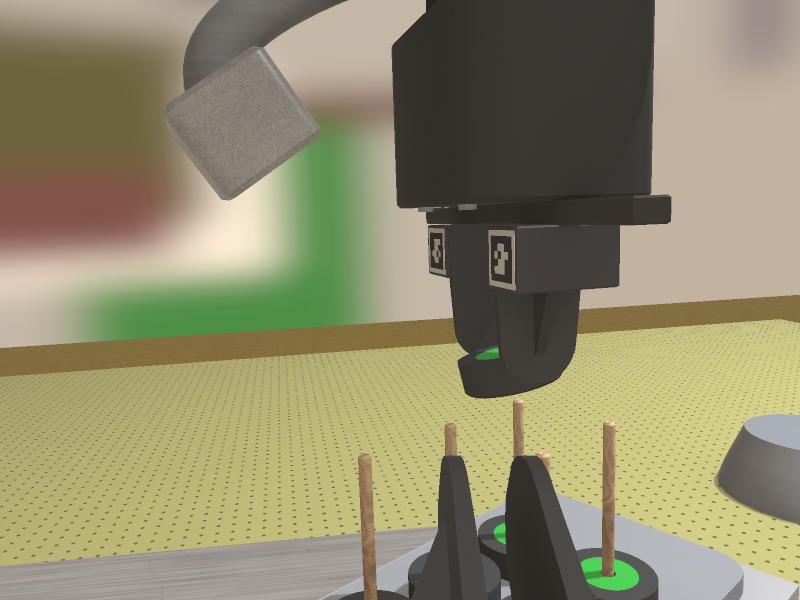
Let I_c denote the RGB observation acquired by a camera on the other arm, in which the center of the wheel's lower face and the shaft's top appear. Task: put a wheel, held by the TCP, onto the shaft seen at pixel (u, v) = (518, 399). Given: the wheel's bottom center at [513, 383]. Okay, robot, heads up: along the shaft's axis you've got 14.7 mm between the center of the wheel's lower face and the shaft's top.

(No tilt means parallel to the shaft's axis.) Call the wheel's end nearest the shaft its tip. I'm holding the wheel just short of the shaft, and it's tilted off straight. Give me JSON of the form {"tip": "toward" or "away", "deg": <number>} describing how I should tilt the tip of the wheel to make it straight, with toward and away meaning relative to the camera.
{"tip": "away", "deg": 2}
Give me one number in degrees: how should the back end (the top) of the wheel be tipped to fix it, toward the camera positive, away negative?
+2°
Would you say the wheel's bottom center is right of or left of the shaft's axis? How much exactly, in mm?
1.5 mm left
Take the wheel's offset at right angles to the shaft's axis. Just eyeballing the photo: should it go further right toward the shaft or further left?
It should go further right.
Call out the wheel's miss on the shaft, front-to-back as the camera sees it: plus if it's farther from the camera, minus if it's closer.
-30.9 mm
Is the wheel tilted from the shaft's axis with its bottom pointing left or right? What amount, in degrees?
13 degrees right
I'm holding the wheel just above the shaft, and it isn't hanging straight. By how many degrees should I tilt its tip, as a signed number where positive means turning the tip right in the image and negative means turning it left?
-13°
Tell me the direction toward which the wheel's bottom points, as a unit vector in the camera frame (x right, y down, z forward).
[0.25, 0.97, 0.05]
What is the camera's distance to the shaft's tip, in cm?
23.2 cm
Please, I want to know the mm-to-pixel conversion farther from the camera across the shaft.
0.8
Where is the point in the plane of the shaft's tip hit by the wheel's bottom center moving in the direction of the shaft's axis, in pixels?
[514, 428]
